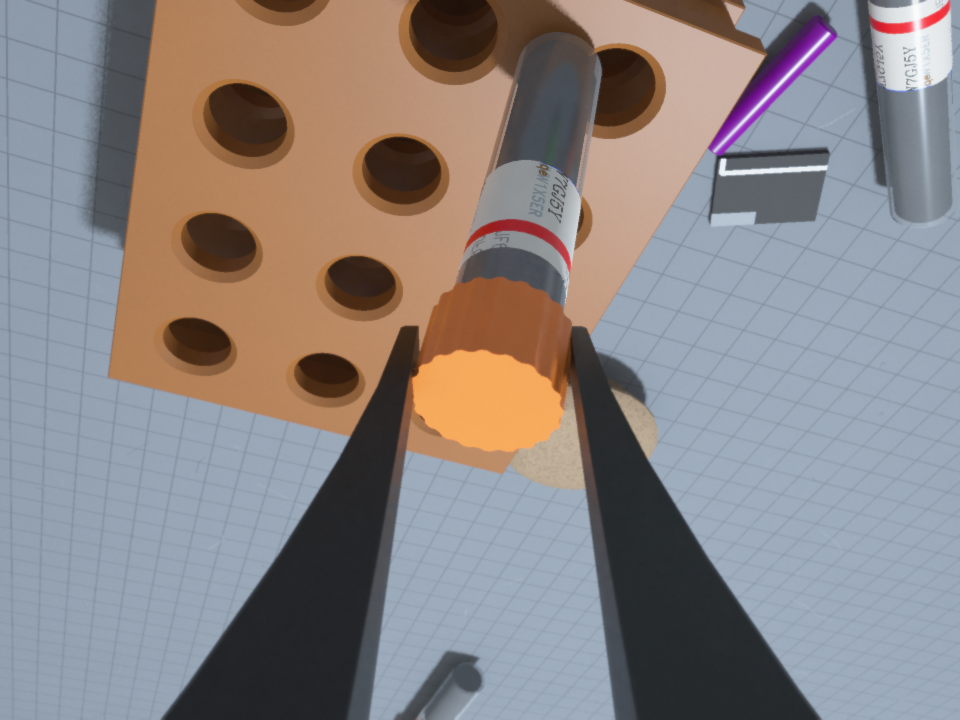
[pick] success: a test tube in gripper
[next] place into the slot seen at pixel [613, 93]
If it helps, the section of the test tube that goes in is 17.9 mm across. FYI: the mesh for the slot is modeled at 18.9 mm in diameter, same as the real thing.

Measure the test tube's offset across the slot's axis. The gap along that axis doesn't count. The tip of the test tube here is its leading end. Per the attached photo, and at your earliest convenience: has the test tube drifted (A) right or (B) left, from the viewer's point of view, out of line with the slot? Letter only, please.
B
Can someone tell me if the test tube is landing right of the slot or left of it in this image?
It's landing left of it.
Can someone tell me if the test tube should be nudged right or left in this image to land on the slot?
It should be nudged right.
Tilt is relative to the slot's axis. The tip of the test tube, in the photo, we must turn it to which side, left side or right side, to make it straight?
left
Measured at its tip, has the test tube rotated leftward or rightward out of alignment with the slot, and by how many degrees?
Rightward, 10°
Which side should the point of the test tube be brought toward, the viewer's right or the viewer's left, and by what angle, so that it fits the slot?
The viewer's left, 10°
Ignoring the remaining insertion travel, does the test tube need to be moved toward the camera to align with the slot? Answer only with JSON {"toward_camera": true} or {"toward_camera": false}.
{"toward_camera": false}
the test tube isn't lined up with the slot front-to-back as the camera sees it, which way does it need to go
back, away from the camera
